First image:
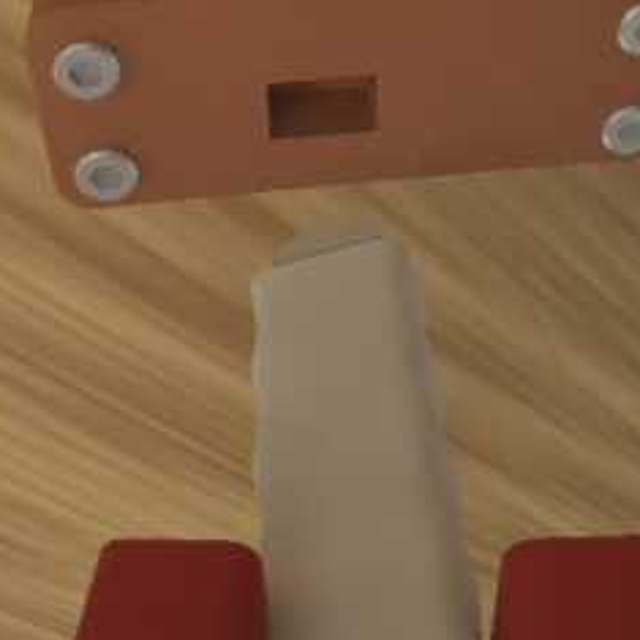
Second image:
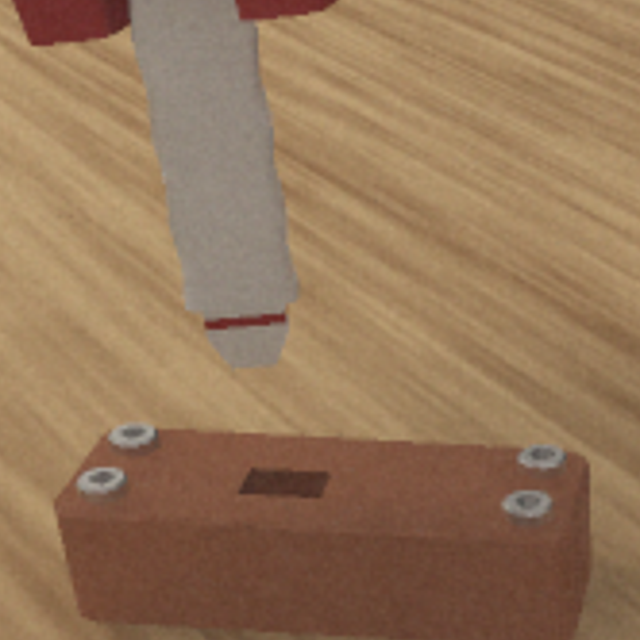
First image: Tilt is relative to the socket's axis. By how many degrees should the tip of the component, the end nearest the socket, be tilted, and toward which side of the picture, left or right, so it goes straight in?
3° to the left
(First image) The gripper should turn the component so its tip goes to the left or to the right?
So the tip goes to the left.
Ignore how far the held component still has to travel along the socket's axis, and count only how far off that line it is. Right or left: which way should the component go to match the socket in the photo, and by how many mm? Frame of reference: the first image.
Right, 1.2 mm
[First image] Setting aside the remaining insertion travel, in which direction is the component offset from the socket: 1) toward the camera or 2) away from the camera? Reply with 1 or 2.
2
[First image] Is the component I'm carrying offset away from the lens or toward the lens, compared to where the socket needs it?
It's offset away from the lens.
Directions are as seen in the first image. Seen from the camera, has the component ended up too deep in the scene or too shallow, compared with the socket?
Too deep
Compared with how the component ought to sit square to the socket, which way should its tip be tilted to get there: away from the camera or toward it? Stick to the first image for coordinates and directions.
Toward it
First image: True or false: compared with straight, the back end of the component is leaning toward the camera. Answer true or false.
true
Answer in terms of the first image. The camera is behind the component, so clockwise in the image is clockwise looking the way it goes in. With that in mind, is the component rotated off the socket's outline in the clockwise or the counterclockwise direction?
It's rotated off in the counterclockwise direction.
